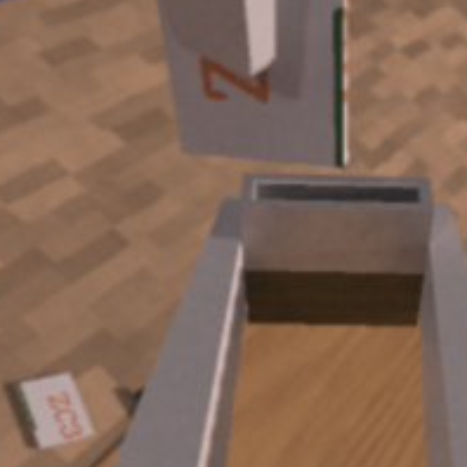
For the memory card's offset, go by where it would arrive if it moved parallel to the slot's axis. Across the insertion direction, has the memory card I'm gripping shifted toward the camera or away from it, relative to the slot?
It has shifted toward the camera.
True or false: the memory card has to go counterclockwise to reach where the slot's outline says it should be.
True.
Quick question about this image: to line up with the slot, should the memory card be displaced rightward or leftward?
It should be displaced rightward.
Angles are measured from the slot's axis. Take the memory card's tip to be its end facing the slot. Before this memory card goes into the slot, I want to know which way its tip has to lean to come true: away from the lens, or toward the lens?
Away from the lens
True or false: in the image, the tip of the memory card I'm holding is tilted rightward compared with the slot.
True
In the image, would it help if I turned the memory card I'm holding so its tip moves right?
No
